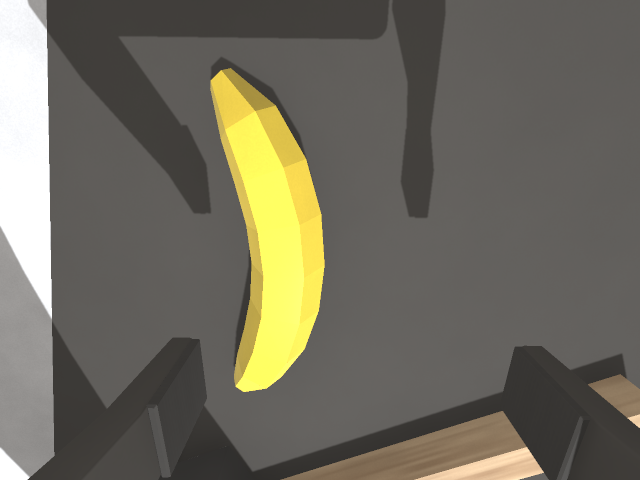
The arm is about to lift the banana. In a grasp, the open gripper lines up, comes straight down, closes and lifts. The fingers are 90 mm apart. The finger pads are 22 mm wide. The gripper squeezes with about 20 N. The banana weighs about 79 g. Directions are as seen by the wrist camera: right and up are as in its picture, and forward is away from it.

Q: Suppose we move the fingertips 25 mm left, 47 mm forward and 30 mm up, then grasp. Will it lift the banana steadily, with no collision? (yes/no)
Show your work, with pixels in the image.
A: Open fingertips: [190, 258] and [386, 262]
Their height above the table: 11 mm
Way in: clear.
The fingers overlap it by 18 mm from their tips.
Width at the pads: 33 mm
Once gripped, the pads press on it head-on.
Weight: about 79 g
Center of mass: [274, 262], 6 mm horizontally from the middle of where it's gripped
The pads can hold that.
Answer: yes

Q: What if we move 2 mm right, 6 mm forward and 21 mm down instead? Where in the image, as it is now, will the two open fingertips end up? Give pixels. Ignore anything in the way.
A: [216, 425] and [498, 432]

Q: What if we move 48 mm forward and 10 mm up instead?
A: [244, 302] and [439, 306]
